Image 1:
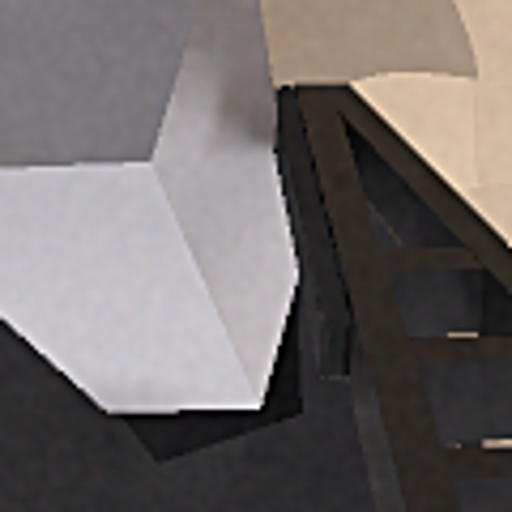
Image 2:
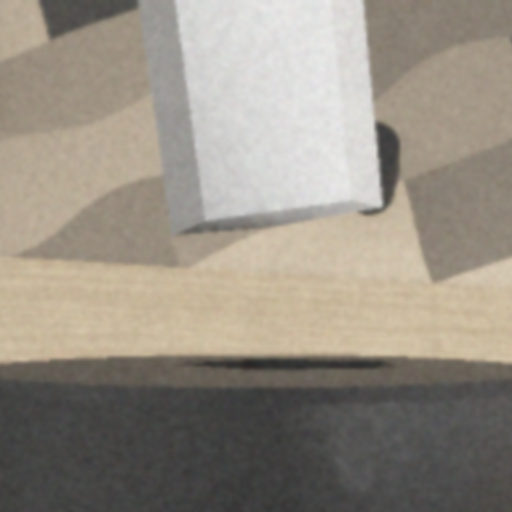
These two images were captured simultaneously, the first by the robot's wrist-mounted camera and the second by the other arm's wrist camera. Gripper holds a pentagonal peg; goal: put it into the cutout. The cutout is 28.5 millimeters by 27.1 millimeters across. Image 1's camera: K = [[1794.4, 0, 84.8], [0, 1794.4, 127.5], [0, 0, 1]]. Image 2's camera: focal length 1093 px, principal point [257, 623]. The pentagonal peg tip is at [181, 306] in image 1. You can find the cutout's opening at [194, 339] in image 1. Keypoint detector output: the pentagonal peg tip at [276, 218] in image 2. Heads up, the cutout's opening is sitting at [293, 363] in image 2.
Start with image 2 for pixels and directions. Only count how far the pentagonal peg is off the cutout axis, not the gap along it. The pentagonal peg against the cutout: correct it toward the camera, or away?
toward the camera
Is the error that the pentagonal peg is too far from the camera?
Yes
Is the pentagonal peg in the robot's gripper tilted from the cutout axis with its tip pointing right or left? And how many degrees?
right, 7°
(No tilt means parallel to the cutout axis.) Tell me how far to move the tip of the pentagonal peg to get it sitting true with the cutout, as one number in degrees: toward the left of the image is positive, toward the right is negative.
7°
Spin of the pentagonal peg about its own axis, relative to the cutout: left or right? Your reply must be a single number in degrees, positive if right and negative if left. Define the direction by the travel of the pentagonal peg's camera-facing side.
-18
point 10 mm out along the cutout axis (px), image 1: [198, 324]
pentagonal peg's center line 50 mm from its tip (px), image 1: [121, 196]
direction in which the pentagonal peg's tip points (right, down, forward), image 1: [0.15, 0.27, 0.95]
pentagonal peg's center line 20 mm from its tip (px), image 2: [255, 34]
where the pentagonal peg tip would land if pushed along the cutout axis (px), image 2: [276, 363]
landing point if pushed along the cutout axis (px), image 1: [176, 331]
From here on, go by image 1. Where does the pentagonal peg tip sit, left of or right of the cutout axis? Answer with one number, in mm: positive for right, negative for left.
-2.1
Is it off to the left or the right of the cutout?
left
